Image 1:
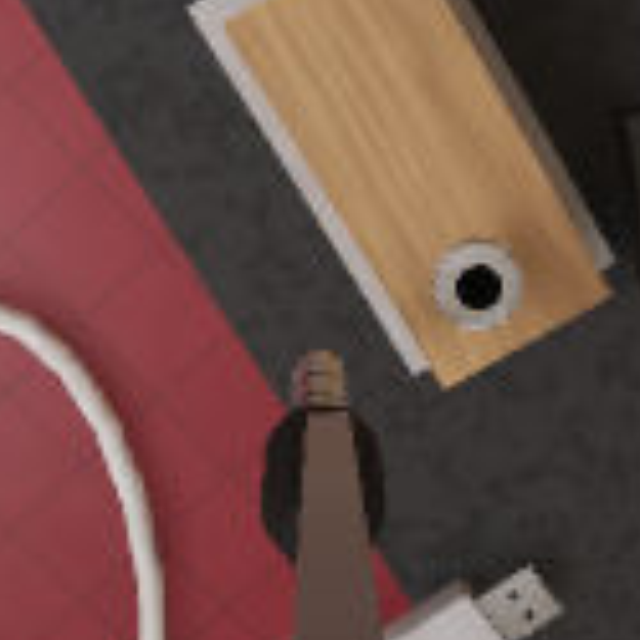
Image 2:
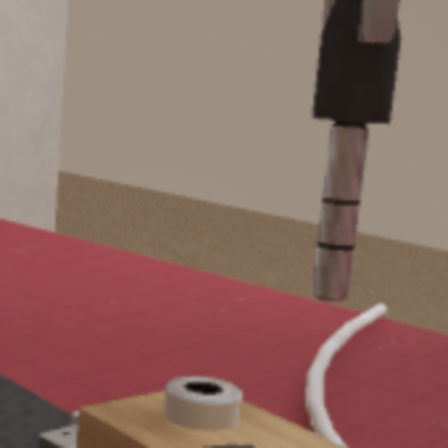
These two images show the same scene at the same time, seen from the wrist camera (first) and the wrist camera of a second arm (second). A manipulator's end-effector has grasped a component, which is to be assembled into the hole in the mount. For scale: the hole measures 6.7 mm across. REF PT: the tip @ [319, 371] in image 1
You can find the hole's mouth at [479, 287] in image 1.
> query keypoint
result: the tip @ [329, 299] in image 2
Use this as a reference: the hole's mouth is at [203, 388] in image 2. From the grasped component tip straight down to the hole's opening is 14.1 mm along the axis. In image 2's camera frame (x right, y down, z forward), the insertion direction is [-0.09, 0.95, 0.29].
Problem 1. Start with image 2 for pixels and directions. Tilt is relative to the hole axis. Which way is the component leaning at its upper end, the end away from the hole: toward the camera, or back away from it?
Back away from it
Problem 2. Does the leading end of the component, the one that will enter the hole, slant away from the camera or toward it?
toward
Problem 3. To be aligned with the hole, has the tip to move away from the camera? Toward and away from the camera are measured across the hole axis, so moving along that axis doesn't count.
No
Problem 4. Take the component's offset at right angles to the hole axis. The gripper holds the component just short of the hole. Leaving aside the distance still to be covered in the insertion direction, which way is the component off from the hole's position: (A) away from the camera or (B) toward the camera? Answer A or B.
A
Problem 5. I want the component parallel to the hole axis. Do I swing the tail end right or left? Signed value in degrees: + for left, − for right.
-1.2
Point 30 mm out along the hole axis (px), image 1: [507, 343]
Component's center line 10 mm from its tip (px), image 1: [320, 397]
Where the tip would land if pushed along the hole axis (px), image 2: [318, 376]
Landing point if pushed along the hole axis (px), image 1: [319, 343]
